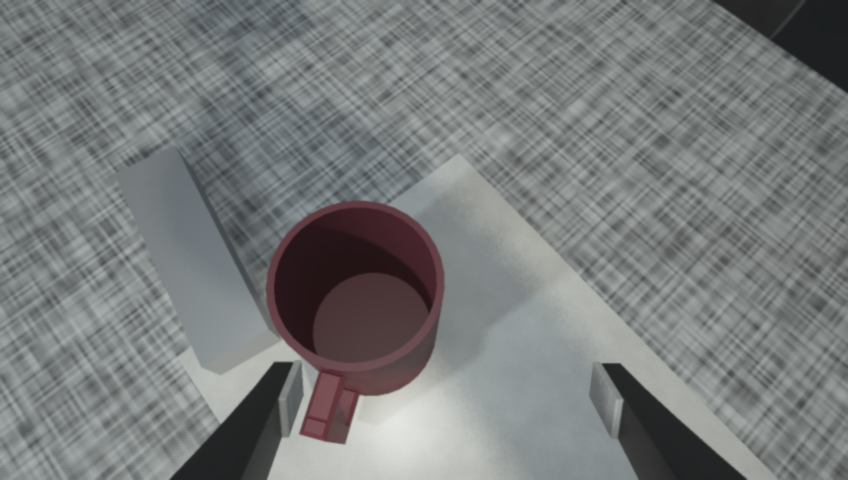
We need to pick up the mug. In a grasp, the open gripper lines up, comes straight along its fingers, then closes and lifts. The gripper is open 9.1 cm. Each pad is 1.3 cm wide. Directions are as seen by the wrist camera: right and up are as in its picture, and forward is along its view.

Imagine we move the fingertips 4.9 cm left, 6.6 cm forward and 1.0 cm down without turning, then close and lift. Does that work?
Yes.
